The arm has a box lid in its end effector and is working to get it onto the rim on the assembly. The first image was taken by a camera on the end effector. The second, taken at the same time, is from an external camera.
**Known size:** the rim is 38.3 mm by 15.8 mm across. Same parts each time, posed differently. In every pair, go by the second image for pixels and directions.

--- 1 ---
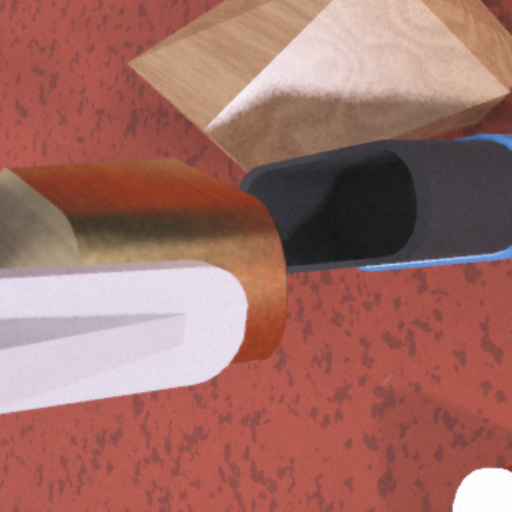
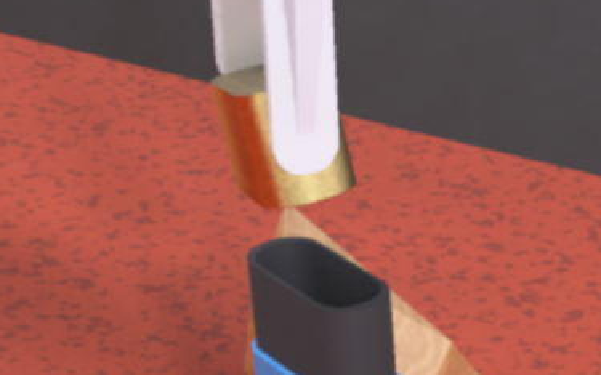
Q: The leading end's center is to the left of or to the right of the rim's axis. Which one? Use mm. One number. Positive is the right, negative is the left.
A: -2.6
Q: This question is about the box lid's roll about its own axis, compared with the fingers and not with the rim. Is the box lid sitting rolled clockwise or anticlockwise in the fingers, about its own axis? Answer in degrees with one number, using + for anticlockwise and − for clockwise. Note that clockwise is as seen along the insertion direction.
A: 1
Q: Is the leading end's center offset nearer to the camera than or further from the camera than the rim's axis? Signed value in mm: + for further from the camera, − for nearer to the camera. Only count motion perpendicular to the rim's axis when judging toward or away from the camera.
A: -4.1
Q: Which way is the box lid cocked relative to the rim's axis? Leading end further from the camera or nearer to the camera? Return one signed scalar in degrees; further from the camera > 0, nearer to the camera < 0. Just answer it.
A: -13
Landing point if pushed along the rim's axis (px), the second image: [304, 283]

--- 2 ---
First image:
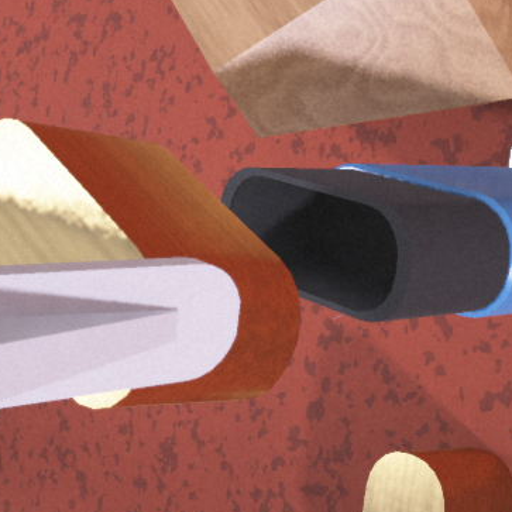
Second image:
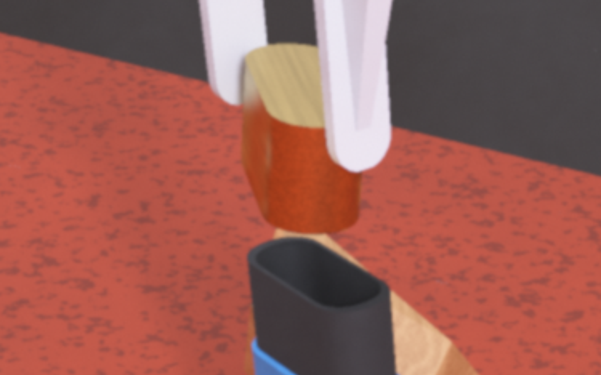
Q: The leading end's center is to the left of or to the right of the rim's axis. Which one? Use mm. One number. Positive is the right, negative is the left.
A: -2.1
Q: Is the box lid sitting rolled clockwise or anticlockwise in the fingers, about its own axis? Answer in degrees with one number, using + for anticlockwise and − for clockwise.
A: -21
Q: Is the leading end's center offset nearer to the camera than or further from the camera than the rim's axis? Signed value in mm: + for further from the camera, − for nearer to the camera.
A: -1.2
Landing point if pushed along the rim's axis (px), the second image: [306, 276]

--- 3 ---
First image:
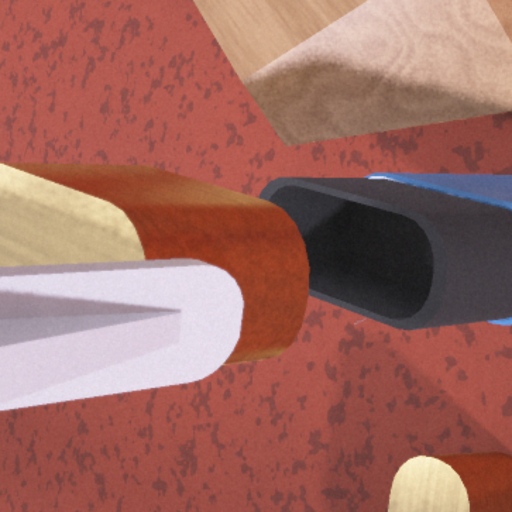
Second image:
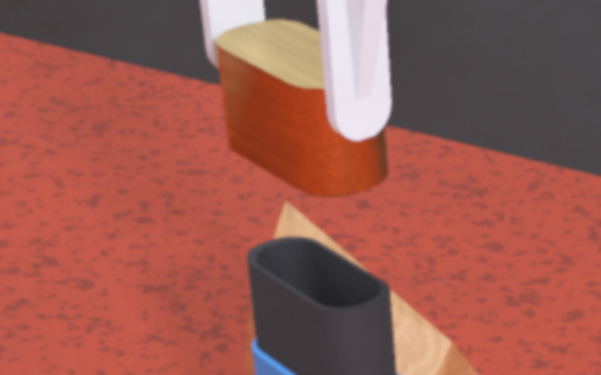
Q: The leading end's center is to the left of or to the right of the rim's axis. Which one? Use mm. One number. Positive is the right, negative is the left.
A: 0.0
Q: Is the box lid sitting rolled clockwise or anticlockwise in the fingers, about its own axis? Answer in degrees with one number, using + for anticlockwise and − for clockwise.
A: 0
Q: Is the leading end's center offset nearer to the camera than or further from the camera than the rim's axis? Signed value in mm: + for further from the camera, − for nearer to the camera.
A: 0.0
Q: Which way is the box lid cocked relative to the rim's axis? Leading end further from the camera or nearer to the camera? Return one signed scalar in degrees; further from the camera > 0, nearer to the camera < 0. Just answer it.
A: 0
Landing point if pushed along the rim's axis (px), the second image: [317, 272]

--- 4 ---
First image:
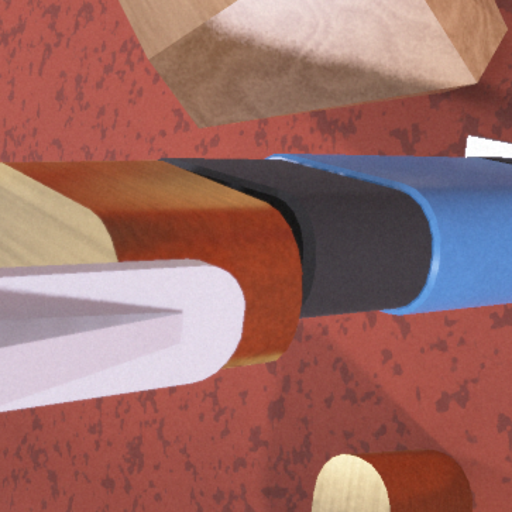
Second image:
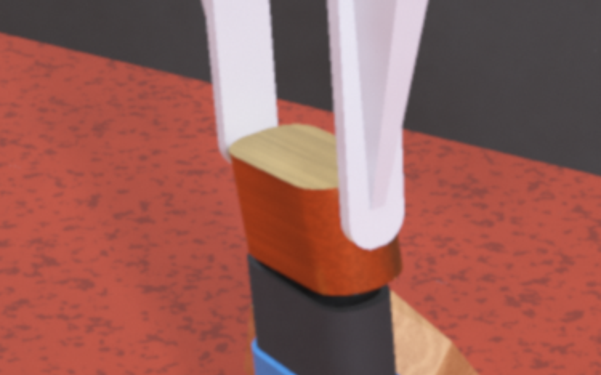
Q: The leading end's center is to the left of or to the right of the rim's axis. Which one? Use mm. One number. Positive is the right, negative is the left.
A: 1.6
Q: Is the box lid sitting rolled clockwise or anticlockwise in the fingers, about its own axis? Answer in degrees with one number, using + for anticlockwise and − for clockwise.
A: -1
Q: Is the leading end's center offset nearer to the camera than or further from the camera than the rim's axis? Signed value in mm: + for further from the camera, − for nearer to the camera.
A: -5.2
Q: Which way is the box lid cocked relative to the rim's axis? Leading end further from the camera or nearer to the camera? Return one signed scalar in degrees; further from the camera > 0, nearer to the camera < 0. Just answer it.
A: -3
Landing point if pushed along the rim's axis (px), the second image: [326, 284]

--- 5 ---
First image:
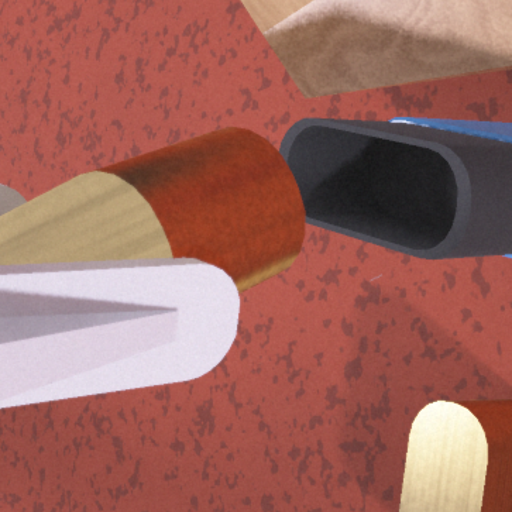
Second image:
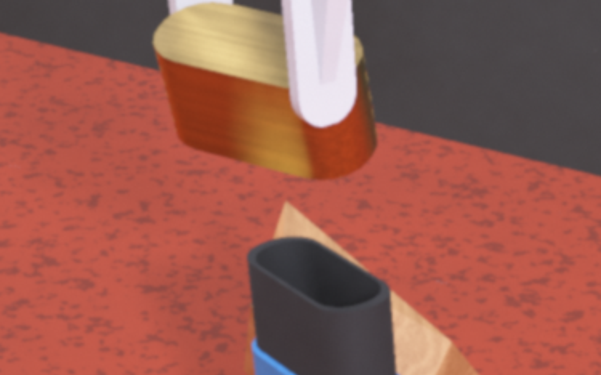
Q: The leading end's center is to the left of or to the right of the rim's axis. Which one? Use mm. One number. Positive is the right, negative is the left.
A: -5.3
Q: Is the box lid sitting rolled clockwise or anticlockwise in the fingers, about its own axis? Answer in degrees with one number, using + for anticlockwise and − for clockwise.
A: 26
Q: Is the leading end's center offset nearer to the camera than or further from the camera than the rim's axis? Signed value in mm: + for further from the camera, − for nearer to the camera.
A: -2.3
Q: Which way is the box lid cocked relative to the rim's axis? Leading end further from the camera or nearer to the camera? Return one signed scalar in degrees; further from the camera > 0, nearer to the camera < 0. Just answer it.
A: 17
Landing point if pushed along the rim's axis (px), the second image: [290, 280]

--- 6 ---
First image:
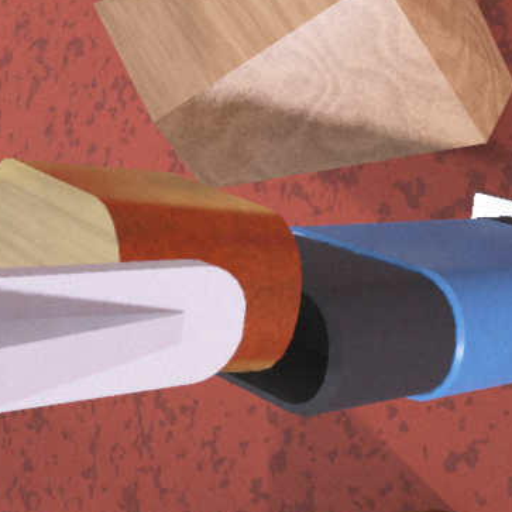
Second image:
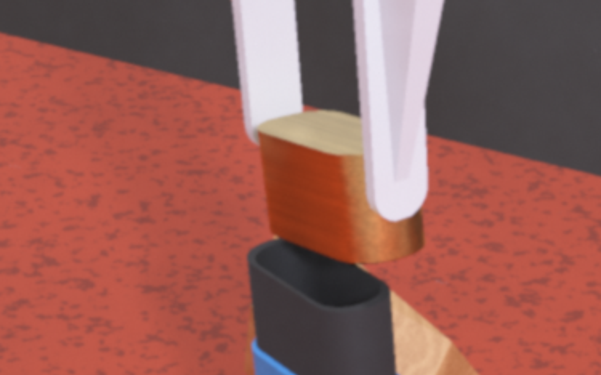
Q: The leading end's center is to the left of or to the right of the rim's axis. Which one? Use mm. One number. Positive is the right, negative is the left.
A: 6.3
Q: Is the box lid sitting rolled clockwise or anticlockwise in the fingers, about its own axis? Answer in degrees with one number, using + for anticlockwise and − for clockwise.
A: 0
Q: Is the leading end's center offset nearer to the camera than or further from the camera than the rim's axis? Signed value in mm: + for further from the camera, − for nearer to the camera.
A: 4.4
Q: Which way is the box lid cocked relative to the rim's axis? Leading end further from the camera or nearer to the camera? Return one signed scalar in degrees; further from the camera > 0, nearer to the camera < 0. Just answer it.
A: -9
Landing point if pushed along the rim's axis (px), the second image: [348, 260]
